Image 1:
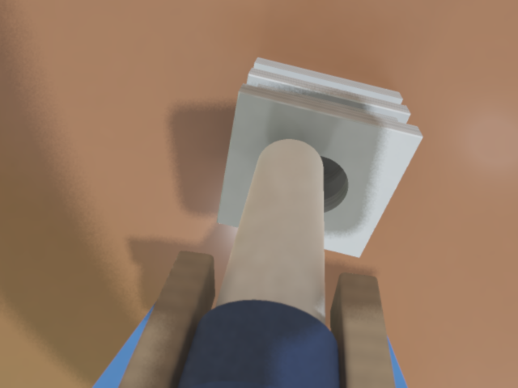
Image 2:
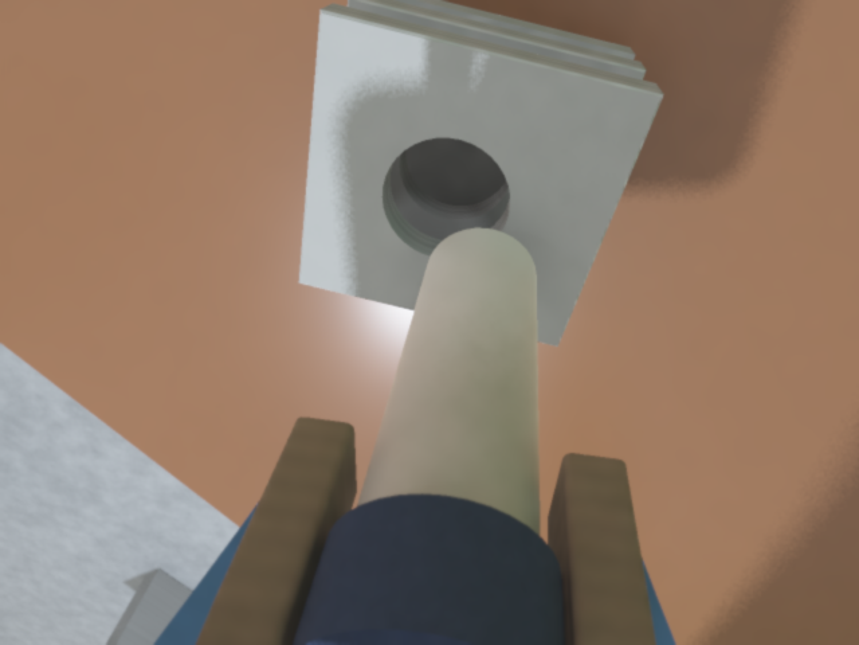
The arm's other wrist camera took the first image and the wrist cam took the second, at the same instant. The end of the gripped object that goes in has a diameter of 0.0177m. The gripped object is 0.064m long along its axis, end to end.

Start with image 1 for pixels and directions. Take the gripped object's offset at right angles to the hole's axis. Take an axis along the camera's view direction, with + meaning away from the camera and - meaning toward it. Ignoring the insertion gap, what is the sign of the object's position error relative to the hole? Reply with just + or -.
-
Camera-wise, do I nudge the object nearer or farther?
farther
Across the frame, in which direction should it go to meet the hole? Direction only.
right
